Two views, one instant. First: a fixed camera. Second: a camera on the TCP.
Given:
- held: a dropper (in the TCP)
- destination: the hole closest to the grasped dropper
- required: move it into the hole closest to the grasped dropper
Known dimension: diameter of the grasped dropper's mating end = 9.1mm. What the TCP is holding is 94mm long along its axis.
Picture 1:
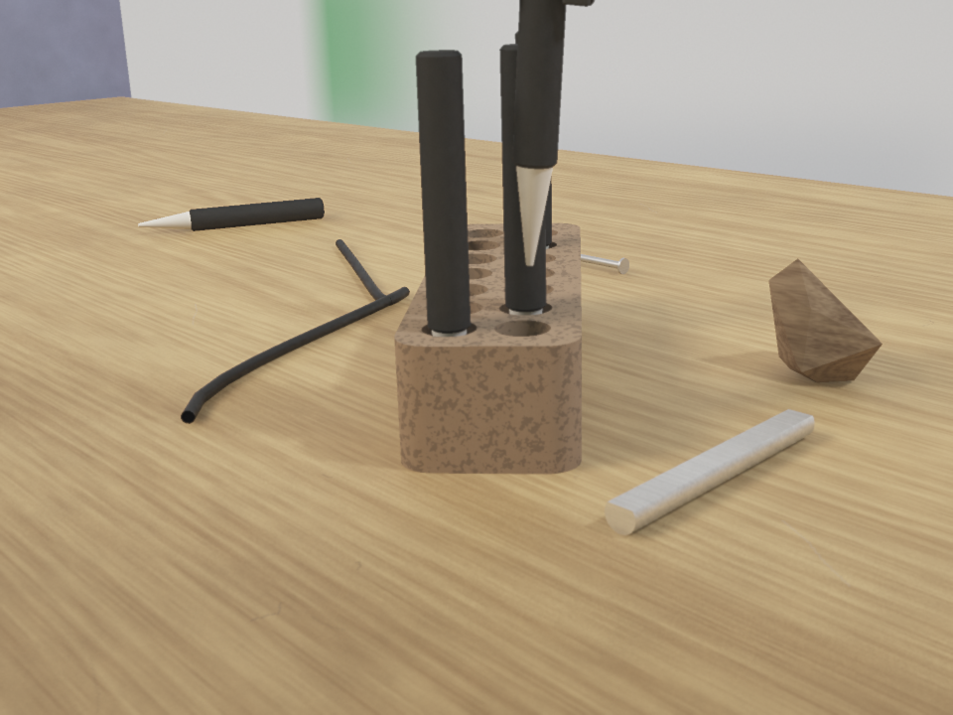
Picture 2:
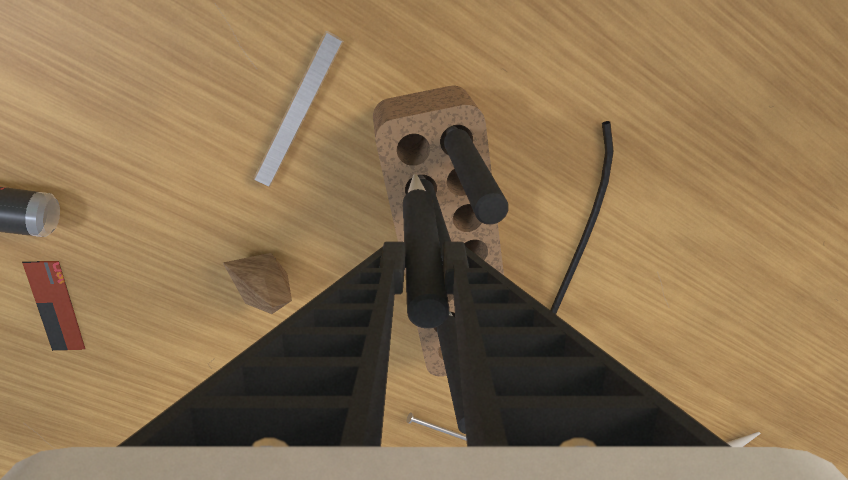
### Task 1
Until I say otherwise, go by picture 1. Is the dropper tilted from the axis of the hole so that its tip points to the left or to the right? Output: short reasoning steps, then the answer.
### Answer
Tip at (529, 264)
50 mm back along its center line: (539, 62)
If it were straight, that would be at (526, 61)
The difference has a component of 13.2 px to the right
At about 4.18 px/mm, that's 13.2 / 4.18 = 3.2 mm
Its rear end leans asin(3.2 / 50) = 4° that way, so its tip points to the left
So: left
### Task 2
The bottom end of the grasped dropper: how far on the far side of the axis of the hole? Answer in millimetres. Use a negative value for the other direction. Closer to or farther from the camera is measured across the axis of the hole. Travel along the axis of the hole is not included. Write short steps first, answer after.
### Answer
Picture 1: tip at (529, 264), hole at (522, 328)
Picture 2: tip at (415, 175), hole at (413, 149)
Let g be the gap along the axis, d the offset away from picture 1's camera, and s the offset to the right in picture 1
s ≈ 2.0 mm
In picture 1 it looks 16.1 mm out along the axis: 0.96 g + 0.29 d = 16.1
In picture 2 it looks 10.2 mm out along the axis: 0.35 g + 0.94 d - 0.04 s = 10.2
Solving: g = 15.2 mm, d = 5.3 mm
So: 5.3
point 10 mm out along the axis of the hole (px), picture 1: (522, 290)
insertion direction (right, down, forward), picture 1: [0.03, 0.95, 0.32]
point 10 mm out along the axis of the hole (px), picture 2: (415, 158)
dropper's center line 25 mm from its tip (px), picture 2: (417, 201)
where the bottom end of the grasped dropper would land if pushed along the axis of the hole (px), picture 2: (411, 162)
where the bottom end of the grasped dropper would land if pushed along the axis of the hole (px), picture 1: (530, 322)
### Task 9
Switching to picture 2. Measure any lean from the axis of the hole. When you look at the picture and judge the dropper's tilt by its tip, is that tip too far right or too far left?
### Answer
The tip is too far right.
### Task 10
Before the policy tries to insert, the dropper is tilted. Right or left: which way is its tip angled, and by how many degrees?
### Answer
Right, 4 degrees
